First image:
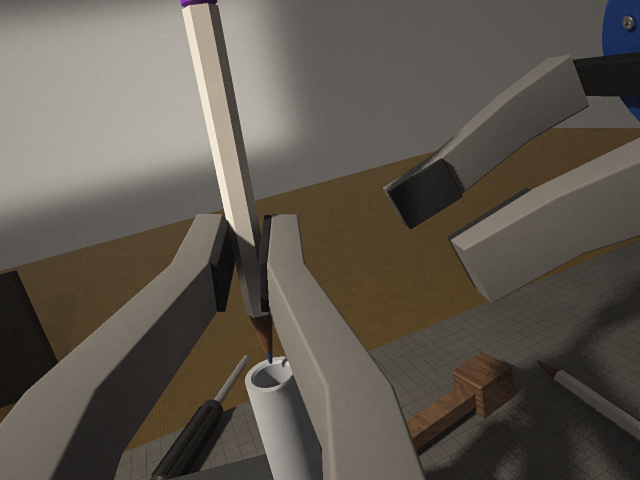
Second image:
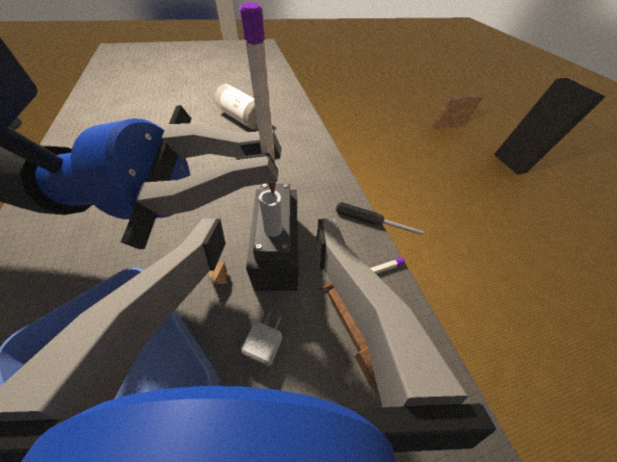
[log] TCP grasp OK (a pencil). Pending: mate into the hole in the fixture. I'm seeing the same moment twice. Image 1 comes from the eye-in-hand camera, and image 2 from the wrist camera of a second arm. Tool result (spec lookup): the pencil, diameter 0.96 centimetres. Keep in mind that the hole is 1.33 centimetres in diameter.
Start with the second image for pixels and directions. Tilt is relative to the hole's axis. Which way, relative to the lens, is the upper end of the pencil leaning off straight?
Toward the lens

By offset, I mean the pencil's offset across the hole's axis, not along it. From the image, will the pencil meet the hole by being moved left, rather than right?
Yes

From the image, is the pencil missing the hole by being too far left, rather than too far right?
No
